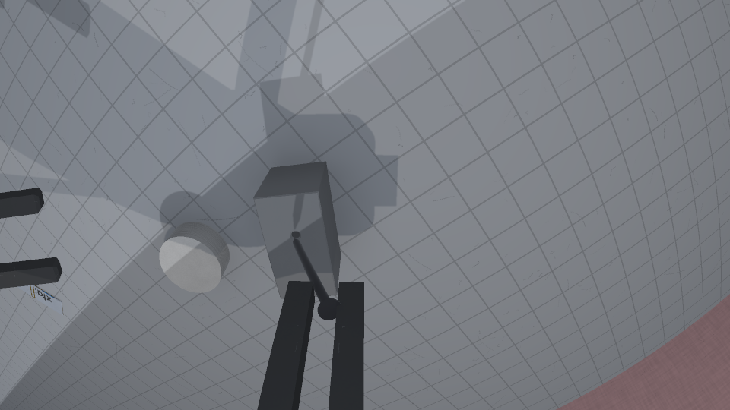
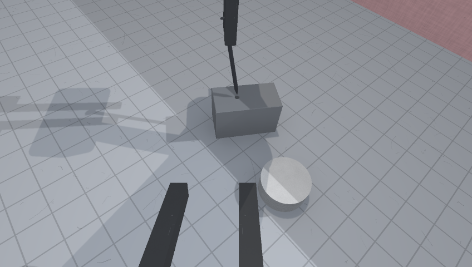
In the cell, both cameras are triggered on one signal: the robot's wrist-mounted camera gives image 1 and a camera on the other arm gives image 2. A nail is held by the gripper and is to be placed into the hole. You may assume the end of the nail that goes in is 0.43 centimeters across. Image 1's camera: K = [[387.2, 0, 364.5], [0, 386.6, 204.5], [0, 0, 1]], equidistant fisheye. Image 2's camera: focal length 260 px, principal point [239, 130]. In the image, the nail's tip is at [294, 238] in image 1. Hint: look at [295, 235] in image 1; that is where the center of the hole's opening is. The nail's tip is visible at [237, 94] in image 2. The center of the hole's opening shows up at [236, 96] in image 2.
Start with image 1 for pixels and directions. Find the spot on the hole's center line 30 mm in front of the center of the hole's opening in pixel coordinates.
[286, 266]
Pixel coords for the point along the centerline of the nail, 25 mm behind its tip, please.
[302, 256]
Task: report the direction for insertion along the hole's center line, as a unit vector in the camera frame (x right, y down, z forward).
[0.00, -0.45, 0.89]
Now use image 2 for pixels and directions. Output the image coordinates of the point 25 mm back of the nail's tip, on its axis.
[233, 72]
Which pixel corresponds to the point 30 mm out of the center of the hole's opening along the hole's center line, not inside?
[238, 75]
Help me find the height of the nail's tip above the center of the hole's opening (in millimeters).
3.4
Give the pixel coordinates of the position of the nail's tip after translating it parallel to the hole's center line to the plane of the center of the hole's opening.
[236, 96]
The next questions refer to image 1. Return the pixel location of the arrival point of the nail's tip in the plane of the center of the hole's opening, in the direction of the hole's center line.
[295, 235]
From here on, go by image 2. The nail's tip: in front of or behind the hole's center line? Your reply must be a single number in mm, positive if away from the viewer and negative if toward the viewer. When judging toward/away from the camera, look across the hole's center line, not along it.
0.0
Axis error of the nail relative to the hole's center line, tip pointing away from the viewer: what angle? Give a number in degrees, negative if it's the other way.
-18.5
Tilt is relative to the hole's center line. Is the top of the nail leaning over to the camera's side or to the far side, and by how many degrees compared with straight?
To the far side, 18.5 degrees.
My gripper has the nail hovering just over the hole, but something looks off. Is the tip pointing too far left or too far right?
Too far right.
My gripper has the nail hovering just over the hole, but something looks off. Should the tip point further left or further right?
Further left.
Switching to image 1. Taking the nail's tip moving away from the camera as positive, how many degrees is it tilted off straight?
16.0°
